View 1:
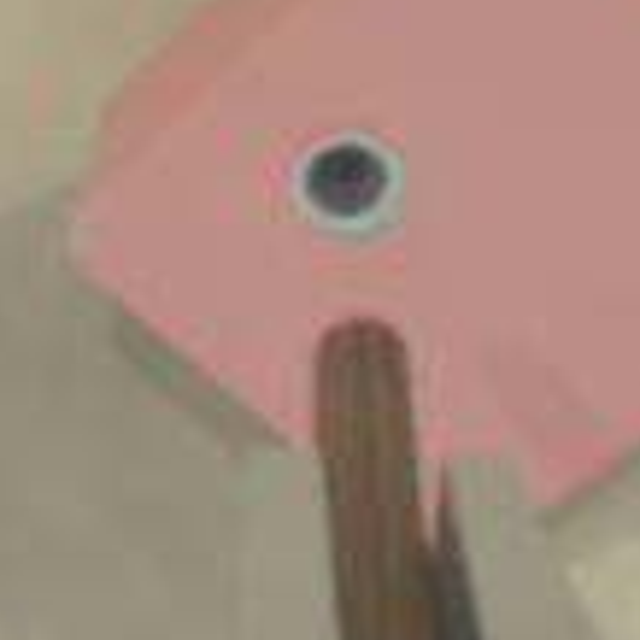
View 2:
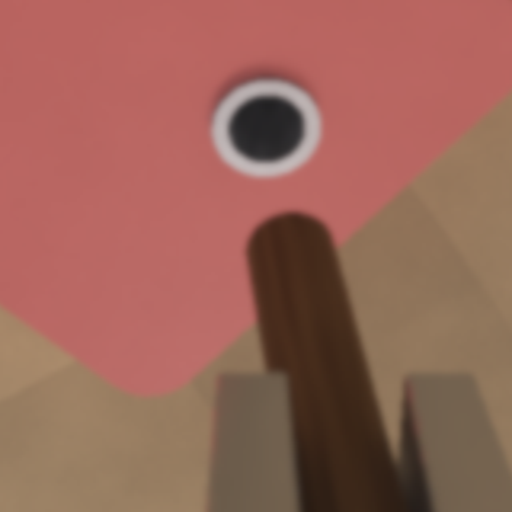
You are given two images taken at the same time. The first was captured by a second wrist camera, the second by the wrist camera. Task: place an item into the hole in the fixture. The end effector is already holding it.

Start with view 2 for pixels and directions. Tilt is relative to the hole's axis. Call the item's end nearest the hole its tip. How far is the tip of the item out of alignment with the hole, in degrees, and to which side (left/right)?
2 degrees, left

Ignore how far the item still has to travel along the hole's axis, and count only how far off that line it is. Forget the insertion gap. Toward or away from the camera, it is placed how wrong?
Too much toward the camera
